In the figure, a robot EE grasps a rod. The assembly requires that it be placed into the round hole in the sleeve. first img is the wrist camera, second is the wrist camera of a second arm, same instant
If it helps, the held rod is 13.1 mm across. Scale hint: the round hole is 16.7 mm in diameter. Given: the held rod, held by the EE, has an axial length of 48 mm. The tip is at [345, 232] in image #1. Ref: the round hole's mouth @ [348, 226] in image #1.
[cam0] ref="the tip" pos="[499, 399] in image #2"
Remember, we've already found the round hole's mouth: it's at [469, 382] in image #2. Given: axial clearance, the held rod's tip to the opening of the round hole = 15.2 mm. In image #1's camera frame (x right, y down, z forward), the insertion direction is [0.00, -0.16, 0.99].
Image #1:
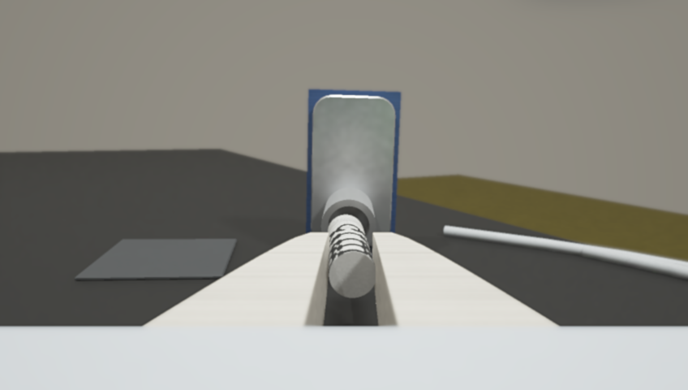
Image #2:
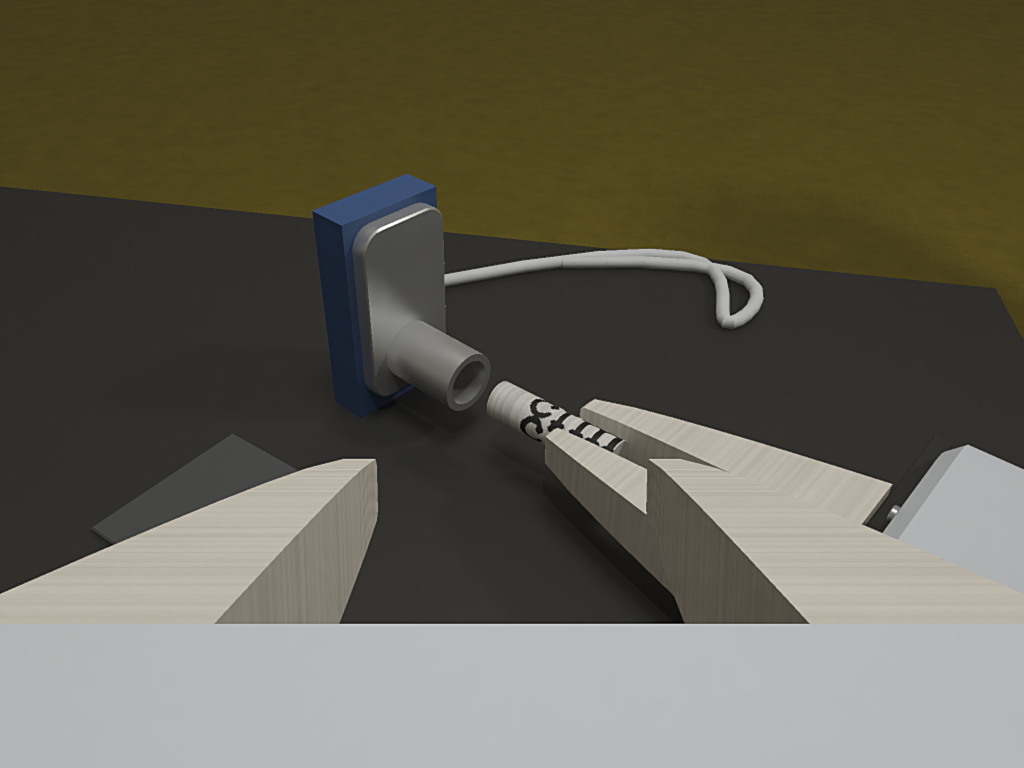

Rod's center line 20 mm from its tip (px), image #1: [348, 247]
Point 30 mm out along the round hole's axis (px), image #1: [348, 247]
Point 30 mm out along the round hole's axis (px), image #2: [534, 419]
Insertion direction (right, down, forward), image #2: [-0.75, -0.42, 0.52]
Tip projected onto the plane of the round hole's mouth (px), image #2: [466, 380]
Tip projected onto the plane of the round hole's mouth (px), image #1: [345, 223]
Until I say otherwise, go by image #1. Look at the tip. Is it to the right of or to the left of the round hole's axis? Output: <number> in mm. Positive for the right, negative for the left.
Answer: -1
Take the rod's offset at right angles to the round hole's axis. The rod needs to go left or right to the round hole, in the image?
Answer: Right
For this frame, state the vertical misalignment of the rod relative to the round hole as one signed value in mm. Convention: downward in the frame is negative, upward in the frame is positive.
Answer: +2 mm
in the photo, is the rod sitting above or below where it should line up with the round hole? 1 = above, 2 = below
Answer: 1
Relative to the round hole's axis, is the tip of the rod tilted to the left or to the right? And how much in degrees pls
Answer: 3 degrees left
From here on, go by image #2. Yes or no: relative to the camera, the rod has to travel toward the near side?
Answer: No
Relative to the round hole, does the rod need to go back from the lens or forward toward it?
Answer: Back from the lens, 2 mm.
